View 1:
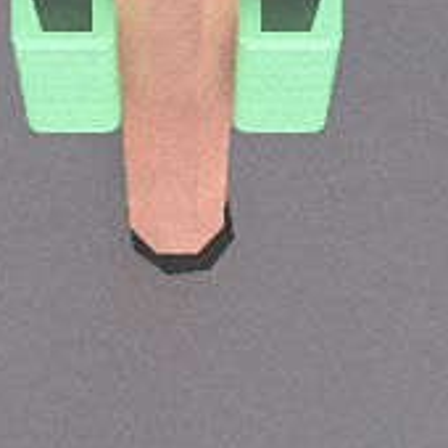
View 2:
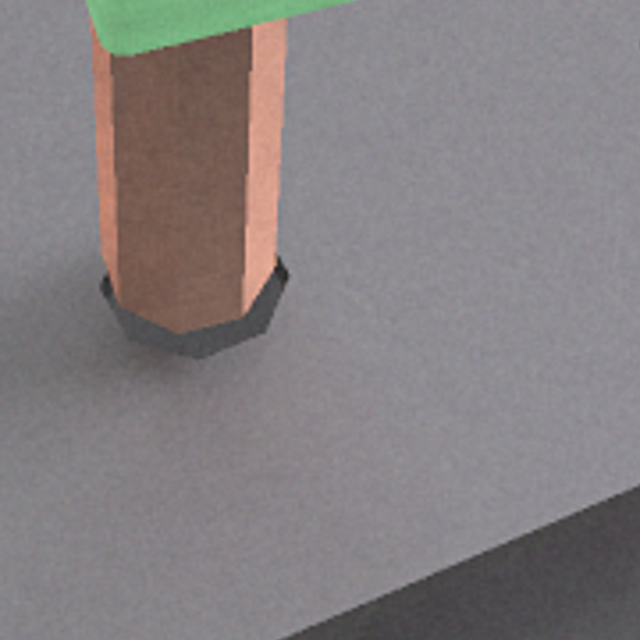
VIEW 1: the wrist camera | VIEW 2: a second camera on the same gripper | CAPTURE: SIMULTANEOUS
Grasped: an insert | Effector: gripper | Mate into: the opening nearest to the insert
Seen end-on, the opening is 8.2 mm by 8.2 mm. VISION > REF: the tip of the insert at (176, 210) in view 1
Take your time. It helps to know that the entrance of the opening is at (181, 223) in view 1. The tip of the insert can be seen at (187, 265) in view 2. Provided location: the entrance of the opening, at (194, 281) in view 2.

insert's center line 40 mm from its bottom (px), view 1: (176, 19)
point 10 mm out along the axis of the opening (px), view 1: (192, 182)
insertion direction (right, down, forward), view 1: [-0.08, 0.21, 0.97]
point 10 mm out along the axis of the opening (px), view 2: (184, 144)
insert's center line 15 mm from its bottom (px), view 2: (188, 67)
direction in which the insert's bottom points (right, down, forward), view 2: [0.01, 0.40, 0.92]
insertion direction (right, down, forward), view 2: [0.06, 0.47, 0.88]
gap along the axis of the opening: 2.1 mm
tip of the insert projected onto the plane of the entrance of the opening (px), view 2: (189, 292)
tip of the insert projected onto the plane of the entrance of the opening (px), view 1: (174, 218)

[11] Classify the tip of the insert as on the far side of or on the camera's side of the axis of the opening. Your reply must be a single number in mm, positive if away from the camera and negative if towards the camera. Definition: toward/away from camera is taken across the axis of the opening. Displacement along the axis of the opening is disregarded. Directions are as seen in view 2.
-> -0.6

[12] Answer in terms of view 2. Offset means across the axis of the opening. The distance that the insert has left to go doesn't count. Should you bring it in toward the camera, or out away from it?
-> Out away from it

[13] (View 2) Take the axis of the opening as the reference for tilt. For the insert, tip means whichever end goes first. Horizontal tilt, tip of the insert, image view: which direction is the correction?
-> Right

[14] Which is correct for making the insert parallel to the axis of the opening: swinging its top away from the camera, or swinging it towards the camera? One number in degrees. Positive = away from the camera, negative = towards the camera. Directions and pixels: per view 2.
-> +4.3

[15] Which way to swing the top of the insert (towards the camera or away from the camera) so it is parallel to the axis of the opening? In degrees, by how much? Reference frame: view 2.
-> away, 4.3°
